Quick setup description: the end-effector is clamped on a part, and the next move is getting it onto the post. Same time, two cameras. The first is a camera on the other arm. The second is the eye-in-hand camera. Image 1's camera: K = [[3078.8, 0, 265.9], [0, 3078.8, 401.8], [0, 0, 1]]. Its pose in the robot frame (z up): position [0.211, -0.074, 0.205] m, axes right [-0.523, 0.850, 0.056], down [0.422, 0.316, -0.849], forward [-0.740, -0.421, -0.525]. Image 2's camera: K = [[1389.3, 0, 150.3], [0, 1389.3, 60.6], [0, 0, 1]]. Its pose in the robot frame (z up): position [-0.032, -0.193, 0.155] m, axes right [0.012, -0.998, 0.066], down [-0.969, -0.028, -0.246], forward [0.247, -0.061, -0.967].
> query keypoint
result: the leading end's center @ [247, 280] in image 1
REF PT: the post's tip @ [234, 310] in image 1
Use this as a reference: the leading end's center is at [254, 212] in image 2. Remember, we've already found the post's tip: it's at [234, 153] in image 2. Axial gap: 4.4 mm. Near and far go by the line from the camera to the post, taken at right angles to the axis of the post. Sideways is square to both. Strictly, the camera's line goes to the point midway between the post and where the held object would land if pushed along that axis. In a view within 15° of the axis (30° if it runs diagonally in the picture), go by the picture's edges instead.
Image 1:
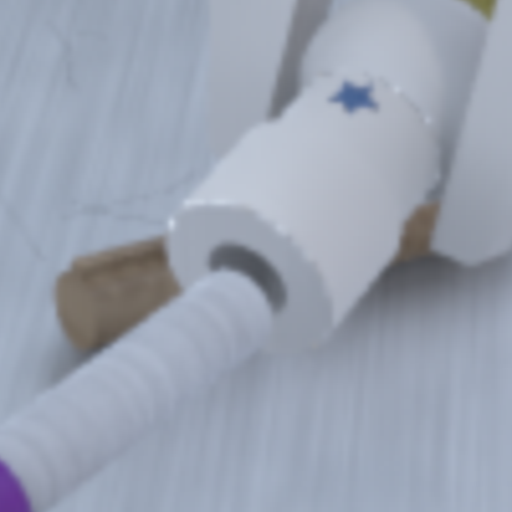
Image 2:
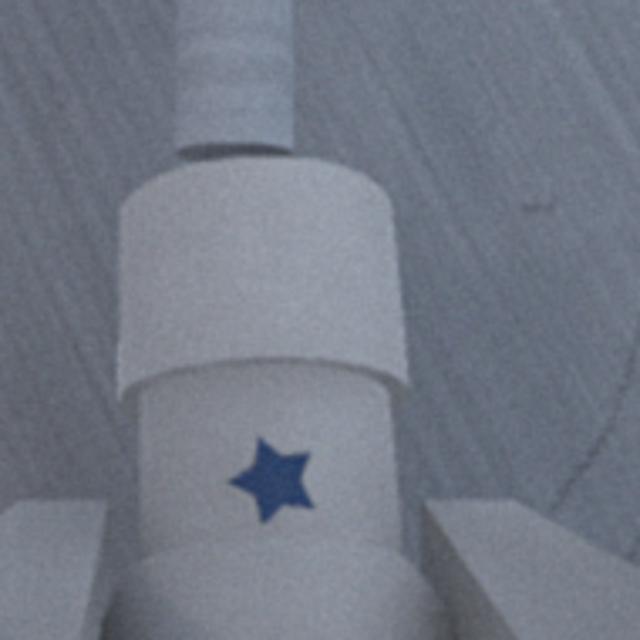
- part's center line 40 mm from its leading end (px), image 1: [444, 50]
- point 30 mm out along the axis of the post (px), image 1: [387, 195]
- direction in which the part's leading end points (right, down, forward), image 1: [-0.52, 0.63, -0.58]
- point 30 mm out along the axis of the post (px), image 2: [235, 591]
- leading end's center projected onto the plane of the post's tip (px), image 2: [254, 151]
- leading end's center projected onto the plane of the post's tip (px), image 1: [223, 297]
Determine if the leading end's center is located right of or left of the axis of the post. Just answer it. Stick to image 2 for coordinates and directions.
right
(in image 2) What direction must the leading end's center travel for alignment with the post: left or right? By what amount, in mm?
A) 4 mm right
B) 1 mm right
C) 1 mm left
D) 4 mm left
C
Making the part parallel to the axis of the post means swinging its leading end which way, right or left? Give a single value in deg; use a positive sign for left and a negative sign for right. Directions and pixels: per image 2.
-2
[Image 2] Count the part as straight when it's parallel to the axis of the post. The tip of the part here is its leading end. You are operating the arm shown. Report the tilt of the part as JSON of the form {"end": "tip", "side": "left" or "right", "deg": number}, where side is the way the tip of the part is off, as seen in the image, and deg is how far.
{"end": "tip", "side": "left", "deg": 2}
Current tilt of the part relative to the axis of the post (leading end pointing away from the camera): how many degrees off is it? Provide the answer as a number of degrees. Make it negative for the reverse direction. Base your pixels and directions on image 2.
15
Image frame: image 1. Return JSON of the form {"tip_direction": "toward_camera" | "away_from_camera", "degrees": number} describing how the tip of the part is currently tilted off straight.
{"tip_direction": "away_from_camera", "degrees": 11}
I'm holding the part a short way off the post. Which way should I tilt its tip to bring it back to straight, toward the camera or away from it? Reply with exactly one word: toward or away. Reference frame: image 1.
toward
